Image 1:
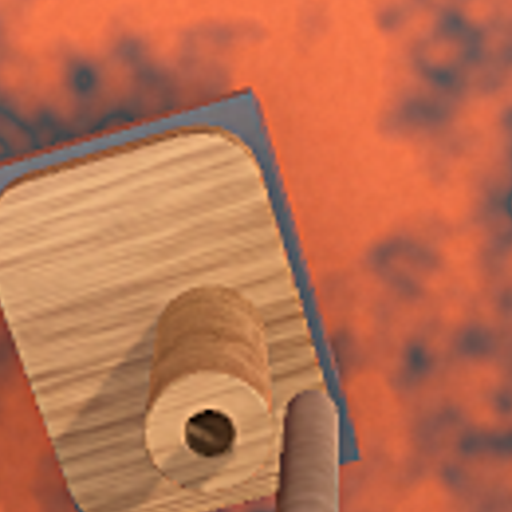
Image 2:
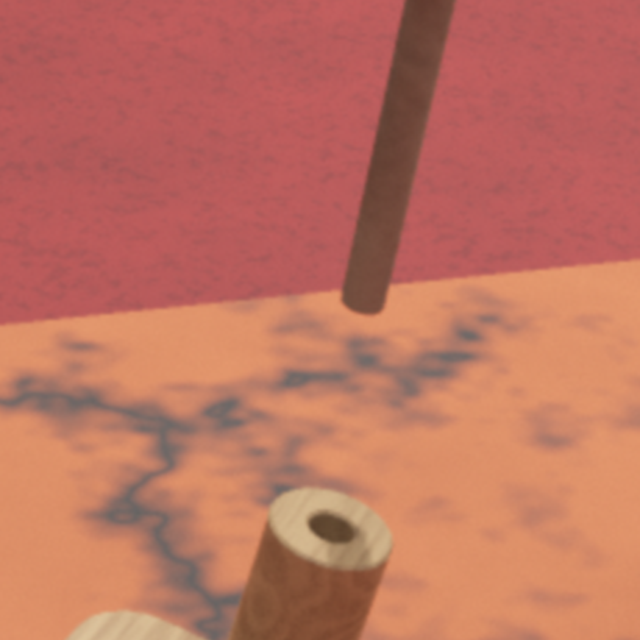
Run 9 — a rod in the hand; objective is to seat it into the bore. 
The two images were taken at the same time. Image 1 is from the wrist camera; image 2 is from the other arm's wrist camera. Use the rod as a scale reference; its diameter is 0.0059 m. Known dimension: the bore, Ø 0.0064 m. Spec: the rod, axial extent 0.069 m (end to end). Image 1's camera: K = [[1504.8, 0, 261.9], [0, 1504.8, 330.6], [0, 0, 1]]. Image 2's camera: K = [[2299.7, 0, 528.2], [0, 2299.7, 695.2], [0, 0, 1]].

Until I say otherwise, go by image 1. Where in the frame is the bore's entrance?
(208, 434)
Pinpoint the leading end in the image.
(311, 414)
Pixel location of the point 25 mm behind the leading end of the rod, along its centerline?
(306, 500)
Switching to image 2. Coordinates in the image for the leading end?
(362, 302)
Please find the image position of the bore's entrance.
(332, 526)
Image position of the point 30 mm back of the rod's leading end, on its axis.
(409, 94)
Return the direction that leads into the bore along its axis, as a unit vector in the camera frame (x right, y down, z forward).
[-0.32, 0.73, 0.60]
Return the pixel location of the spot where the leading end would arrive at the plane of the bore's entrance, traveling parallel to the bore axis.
(314, 449)
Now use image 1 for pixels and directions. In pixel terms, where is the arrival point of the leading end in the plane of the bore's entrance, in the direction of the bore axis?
(300, 343)
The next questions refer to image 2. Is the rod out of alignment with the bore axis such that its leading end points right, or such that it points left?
right
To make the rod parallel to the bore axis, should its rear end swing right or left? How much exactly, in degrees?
right, 5°
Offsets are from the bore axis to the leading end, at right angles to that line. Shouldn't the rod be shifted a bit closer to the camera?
Yes
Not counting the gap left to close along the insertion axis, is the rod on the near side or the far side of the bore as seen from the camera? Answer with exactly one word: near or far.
far
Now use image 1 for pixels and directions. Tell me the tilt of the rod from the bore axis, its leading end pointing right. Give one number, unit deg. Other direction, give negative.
4
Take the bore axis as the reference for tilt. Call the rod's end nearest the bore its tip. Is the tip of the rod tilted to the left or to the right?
The tip is tilted to the right.
